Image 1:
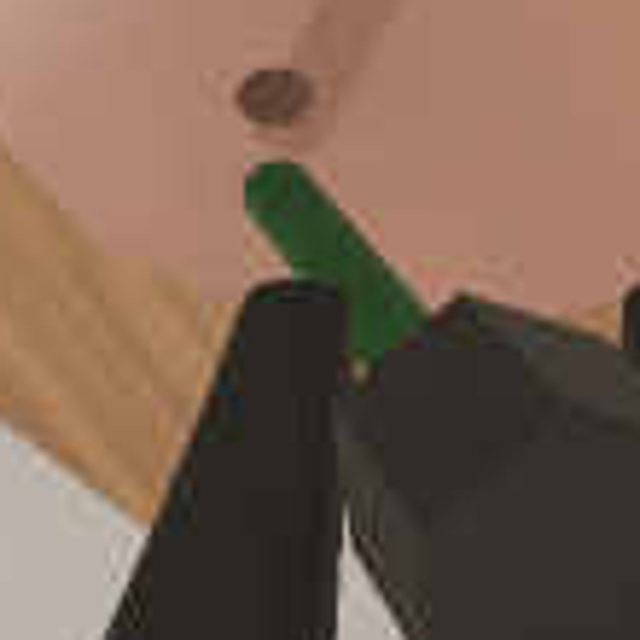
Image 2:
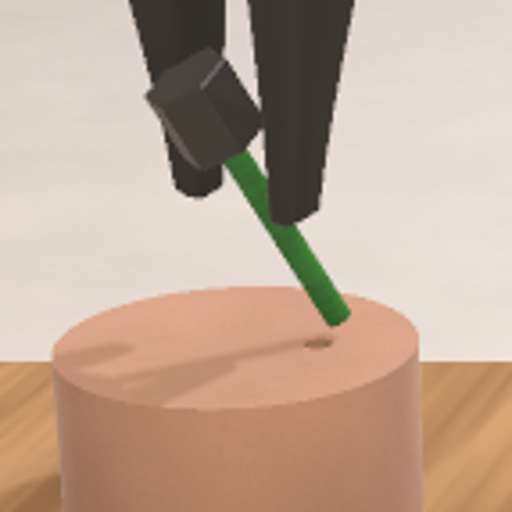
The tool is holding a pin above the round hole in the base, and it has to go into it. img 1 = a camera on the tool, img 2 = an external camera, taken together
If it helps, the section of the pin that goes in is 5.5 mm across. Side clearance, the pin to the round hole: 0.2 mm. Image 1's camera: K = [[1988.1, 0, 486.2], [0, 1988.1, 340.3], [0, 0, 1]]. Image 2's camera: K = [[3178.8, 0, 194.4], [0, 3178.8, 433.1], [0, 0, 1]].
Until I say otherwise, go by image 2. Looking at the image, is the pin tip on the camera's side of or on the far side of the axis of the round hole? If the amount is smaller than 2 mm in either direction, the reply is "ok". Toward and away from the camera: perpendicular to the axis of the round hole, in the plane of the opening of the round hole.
far side
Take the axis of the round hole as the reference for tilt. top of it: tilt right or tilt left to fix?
right
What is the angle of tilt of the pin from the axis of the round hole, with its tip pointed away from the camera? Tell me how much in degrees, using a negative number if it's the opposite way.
+12
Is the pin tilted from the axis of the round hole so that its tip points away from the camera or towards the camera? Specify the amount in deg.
away, 12°
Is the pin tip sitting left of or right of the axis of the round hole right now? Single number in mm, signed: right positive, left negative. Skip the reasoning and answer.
+4
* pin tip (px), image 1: (277, 193)
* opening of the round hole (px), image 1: (275, 97)
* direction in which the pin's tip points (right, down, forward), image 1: [-0.33, -0.36, 0.87]
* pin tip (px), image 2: (338, 317)
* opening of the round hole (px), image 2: (318, 343)
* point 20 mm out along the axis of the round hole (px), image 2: (314, 249)
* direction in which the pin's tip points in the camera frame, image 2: [0.50, 0.73, 0.47]
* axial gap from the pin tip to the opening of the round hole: 4 mm
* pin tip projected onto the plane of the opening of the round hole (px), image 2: (339, 335)
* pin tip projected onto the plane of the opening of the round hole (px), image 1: (275, 159)
